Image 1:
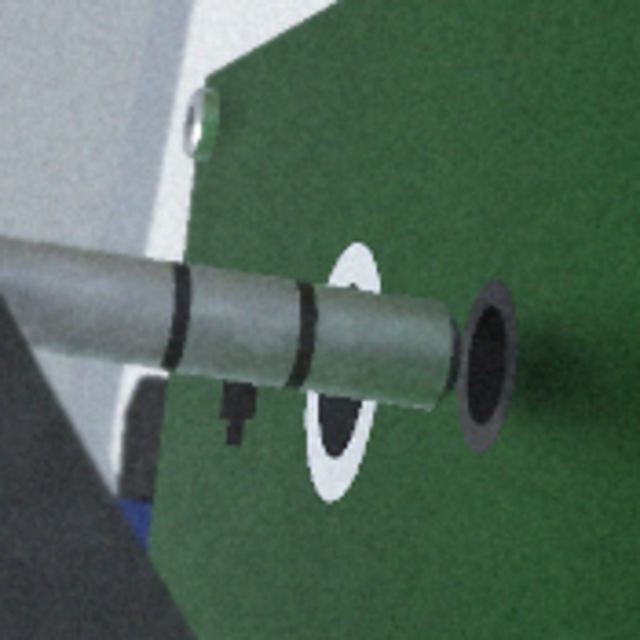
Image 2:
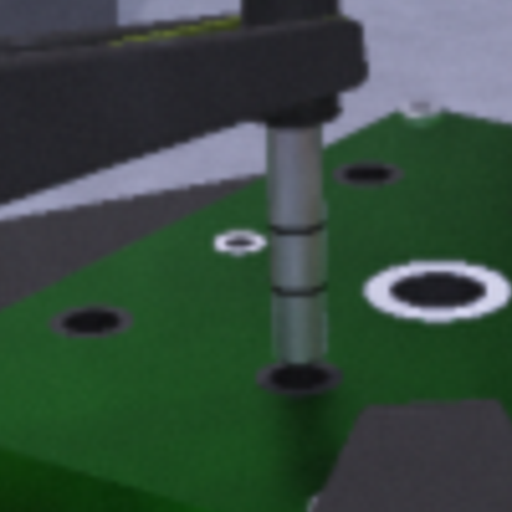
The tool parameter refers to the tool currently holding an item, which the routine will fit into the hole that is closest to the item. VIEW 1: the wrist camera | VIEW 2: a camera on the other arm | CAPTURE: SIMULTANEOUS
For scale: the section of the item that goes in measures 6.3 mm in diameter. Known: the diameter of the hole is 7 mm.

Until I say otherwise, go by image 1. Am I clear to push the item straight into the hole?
Yes. It's lined up and straight, so push it straight in.
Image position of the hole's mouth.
(487, 365)
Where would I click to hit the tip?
(449, 357)
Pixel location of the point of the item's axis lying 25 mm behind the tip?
(37, 296)
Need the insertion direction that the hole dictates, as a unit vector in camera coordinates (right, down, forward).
[0.98, 0.17, 0.06]
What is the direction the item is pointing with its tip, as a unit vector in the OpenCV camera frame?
[0.99, 0.16, 0.06]
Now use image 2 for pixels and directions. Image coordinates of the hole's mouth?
(299, 377)
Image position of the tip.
(300, 359)
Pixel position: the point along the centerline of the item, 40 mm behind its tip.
(290, 26)
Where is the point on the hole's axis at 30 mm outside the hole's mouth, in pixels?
(293, 133)
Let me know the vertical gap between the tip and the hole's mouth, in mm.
2.3 mm
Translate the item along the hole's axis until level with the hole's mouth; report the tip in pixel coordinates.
(300, 377)
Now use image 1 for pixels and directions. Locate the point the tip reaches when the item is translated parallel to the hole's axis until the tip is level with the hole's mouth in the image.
(486, 363)
